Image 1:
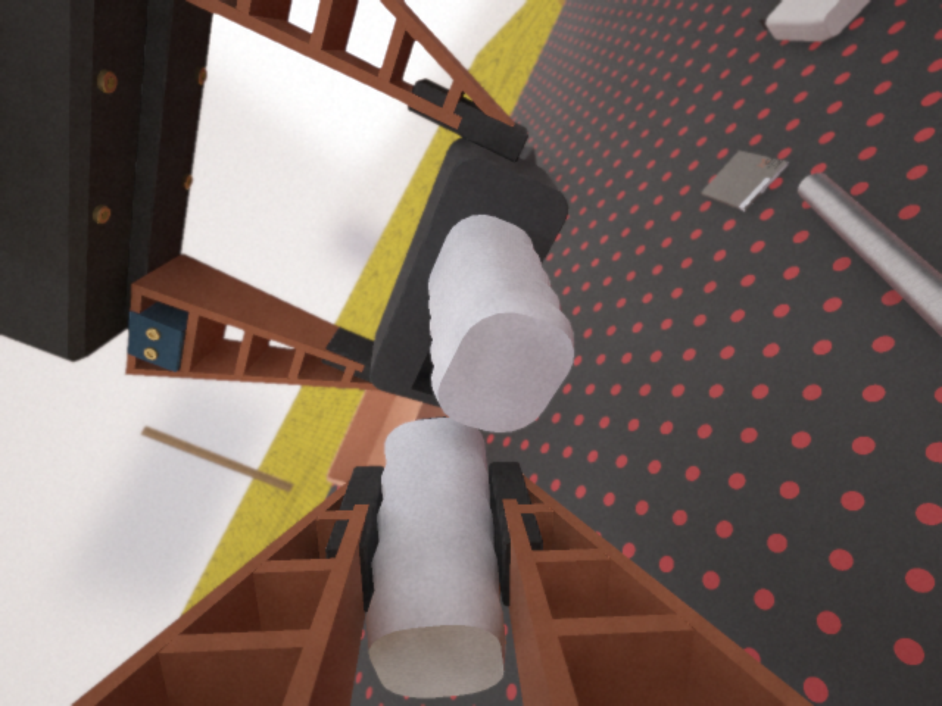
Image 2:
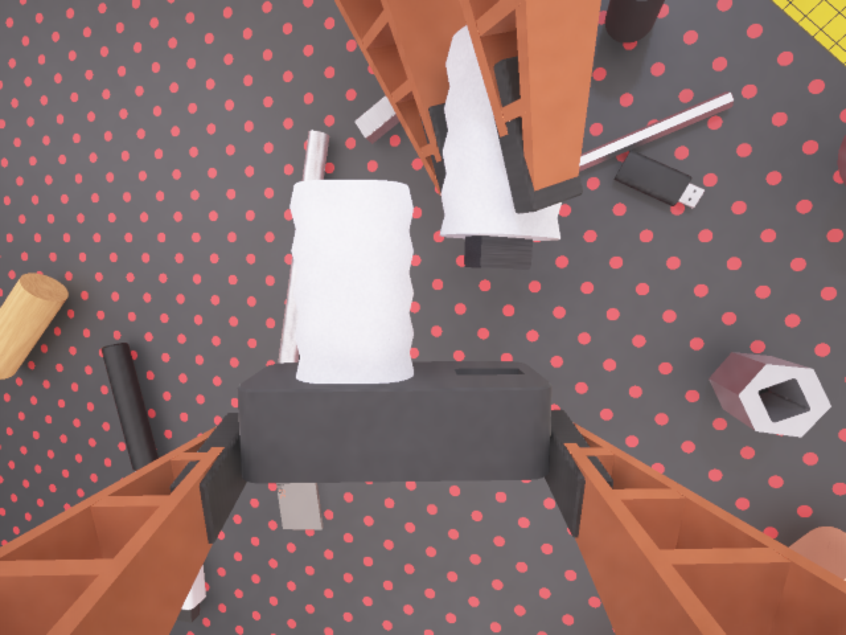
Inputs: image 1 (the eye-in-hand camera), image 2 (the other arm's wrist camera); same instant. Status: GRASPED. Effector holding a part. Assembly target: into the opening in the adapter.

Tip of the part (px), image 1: (437, 440)
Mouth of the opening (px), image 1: (432, 370)
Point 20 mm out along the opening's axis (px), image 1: (434, 413)
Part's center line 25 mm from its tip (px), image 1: (437, 519)
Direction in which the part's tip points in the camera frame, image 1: [-0.05, -0.60, 0.80]
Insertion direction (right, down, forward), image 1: [-0.08, -0.58, 0.81]
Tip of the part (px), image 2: (497, 268)
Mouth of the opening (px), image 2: (488, 371)
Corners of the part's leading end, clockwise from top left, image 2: (465, 267), (512, 268), (529, 269), (481, 267)
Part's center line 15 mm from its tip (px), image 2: (500, 210)
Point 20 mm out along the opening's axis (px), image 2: (489, 297)
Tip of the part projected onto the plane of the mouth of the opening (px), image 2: (495, 370)
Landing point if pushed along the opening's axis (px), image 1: (434, 377)
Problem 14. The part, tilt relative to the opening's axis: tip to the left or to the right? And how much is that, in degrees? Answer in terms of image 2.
Left, 2°
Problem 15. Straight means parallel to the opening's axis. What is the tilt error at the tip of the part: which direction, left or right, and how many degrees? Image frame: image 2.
Left, 2°
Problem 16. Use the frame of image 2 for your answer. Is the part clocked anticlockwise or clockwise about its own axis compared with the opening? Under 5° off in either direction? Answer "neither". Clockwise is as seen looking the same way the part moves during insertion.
Anticlockwise
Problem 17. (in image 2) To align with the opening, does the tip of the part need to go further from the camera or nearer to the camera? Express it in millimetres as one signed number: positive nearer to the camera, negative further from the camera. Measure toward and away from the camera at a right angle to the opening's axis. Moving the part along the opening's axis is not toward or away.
2.0
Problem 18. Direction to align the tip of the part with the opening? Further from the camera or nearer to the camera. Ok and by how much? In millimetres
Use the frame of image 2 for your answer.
Nearer, 2.0 mm
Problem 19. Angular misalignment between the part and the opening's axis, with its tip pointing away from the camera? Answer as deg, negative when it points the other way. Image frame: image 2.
0
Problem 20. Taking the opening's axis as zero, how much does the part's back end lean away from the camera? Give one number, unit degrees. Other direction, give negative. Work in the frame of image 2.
0
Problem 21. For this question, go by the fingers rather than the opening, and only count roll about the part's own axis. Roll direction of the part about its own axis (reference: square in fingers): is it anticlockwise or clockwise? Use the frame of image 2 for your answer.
Anticlockwise
